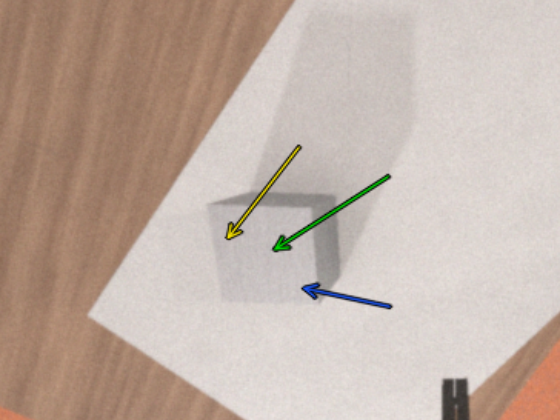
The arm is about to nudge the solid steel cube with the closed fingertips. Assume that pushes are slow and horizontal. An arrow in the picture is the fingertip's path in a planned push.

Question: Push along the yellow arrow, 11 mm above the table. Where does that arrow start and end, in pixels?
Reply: From [299, 147] to [228, 237]

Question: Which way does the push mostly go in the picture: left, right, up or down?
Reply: down

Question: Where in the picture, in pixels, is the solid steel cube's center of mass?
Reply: [282, 245]

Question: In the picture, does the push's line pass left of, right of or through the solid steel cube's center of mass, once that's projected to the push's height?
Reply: Left of it

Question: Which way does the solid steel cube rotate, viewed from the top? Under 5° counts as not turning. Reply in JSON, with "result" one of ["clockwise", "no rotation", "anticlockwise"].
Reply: {"result": "anticlockwise"}
